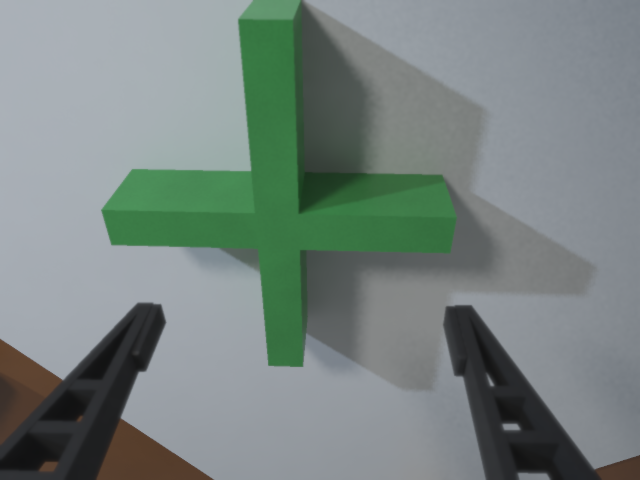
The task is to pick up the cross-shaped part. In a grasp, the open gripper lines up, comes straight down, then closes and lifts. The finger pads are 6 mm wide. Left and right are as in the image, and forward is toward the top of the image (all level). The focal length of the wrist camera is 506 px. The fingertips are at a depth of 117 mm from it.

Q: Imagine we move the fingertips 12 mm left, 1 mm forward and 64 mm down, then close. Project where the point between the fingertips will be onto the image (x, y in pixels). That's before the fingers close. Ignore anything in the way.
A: (279, 180)

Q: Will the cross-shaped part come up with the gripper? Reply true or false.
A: false

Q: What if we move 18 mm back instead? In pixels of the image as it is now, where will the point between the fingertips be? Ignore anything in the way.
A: (303, 364)

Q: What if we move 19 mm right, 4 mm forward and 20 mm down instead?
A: (379, 251)

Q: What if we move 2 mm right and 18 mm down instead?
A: (314, 266)

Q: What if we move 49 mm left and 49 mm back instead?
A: (137, 433)
